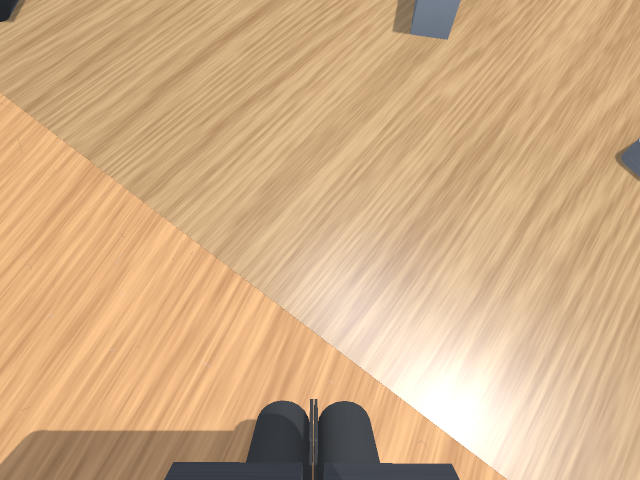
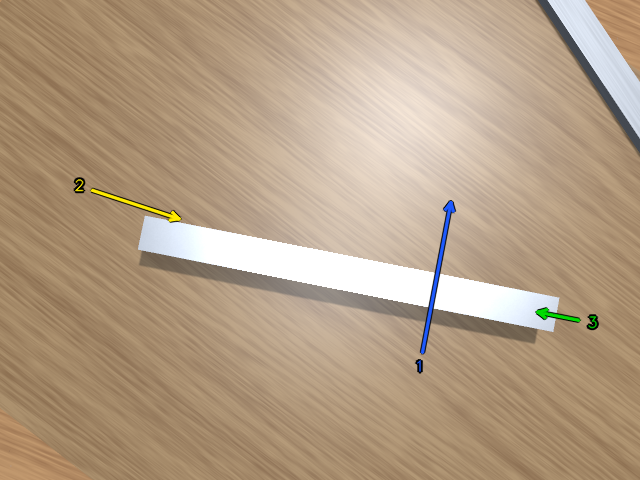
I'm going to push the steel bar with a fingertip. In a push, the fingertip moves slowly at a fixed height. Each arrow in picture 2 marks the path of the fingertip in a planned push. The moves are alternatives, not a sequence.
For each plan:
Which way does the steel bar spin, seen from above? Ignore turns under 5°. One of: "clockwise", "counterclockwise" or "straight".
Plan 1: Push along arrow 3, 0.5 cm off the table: straight
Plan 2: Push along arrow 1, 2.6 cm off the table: counterclockwise
